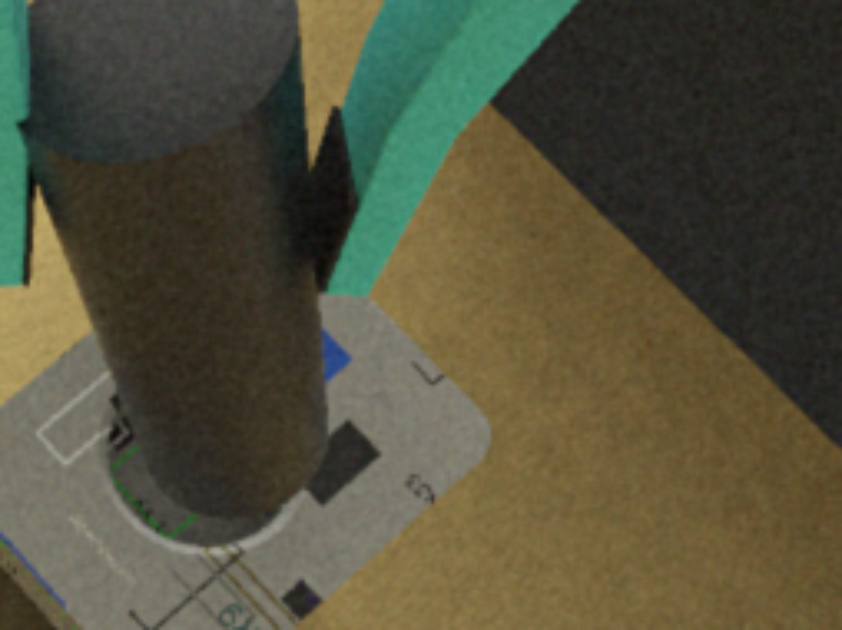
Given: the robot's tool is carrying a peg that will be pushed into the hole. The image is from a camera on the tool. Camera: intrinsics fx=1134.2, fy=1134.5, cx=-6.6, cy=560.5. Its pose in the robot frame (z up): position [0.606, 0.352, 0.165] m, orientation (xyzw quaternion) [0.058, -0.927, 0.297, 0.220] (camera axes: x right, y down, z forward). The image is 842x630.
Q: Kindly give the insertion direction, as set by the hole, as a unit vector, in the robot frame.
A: [-0.40, -0.41, -0.82]
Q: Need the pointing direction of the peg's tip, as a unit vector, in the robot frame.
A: [-0.68, -0.19, -0.71]
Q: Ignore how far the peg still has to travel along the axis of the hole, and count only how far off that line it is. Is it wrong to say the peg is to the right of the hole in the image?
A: No
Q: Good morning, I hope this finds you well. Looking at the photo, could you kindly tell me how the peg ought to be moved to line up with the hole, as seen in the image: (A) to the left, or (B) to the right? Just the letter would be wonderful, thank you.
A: A
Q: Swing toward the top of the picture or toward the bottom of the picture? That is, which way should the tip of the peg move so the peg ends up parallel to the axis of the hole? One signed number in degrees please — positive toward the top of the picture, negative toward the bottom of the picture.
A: 12
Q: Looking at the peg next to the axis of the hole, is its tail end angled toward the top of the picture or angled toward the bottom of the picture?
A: up
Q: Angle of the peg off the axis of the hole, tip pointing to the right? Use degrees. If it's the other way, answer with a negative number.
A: 18
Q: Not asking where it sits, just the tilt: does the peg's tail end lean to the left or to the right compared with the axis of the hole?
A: left
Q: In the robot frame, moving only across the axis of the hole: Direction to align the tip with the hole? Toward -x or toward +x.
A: +x
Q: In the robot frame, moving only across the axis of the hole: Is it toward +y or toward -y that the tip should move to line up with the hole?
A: -y
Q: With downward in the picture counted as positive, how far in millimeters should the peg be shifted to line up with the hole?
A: -2.4 mm
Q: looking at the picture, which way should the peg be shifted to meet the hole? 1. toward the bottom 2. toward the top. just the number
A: 2
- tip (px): (233, 435)
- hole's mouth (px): (205, 449)
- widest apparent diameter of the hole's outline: 195 px
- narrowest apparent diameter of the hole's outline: 184 px
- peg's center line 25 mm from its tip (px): (215, 355)
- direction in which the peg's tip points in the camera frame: [0.29, 0.38, 0.88]
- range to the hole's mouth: 21.1 cm
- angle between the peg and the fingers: 19 degrees
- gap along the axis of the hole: 16.6 mm
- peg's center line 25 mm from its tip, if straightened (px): (270, 384)
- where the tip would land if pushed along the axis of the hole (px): (213, 462)
